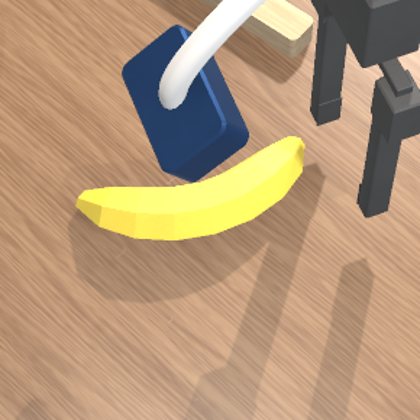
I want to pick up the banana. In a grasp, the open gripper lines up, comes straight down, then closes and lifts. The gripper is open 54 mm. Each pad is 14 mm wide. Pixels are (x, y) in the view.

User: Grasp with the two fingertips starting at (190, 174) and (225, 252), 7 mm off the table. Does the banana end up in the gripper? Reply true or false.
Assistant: true
